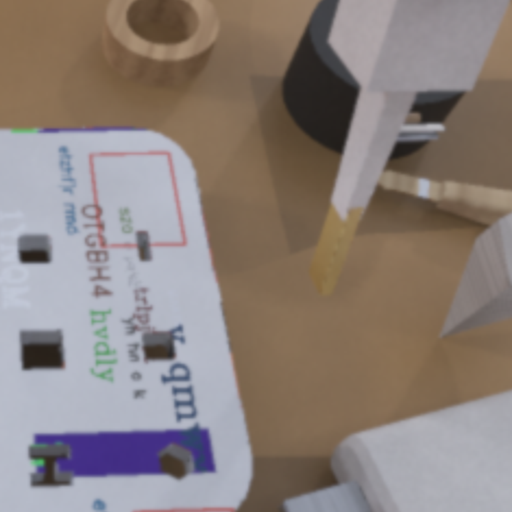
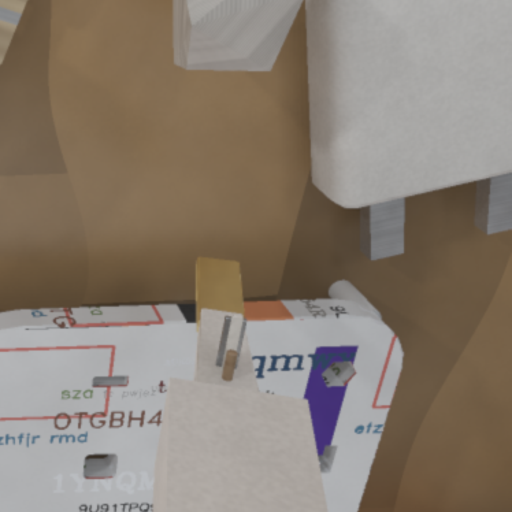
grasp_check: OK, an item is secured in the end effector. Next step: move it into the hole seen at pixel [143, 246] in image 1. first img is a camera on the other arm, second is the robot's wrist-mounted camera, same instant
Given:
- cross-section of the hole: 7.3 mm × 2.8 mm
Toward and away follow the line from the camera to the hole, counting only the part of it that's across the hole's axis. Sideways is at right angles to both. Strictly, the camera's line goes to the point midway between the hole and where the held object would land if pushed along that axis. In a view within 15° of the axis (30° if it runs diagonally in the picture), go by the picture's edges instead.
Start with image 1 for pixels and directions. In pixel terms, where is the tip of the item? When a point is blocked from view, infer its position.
(319, 283)
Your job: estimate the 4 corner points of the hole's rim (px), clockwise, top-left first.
(135, 231), (148, 231), (152, 260), (139, 261)
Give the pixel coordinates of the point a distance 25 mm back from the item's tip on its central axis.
(357, 176)
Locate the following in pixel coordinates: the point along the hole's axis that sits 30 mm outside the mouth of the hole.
(172, 156)
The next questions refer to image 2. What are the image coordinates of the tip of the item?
(217, 264)
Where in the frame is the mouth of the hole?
(110, 381)
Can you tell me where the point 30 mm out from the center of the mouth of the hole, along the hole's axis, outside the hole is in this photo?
(155, 489)
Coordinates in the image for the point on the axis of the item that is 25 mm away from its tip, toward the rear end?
(221, 344)
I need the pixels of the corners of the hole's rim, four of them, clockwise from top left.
(93, 376), (129, 375), (127, 386), (91, 387)
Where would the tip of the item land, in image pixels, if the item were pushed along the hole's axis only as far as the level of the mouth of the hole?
(202, 244)
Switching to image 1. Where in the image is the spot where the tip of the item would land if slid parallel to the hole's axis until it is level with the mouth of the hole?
(306, 301)
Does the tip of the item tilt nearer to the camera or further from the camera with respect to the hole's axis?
Nearer
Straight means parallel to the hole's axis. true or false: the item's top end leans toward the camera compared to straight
false
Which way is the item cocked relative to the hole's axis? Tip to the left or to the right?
Right
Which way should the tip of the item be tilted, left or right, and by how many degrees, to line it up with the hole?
Left, 10 degrees
